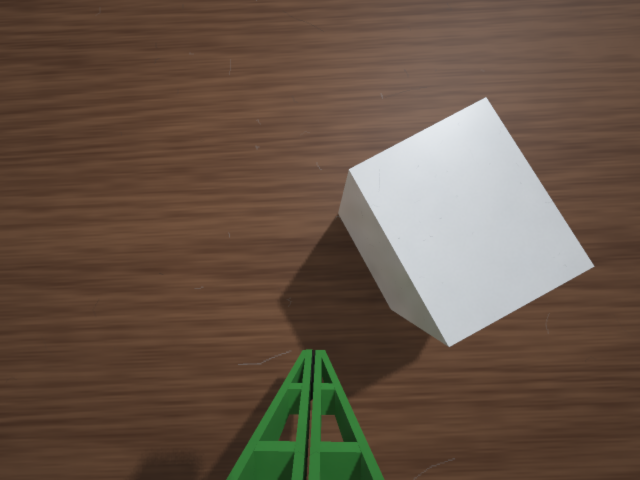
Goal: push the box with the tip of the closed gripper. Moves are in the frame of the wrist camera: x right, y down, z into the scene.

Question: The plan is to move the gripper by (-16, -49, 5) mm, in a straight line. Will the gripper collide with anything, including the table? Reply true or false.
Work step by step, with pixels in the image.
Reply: Path of the gripper's tip: (314, 358) to (278, 243)
Height above the table: 33 mm to 33 mm
Nothing is in the way.
Answer: false

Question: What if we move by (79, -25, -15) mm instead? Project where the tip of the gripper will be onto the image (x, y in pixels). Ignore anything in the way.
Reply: (525, 310)

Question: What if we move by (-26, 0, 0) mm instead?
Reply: (252, 358)
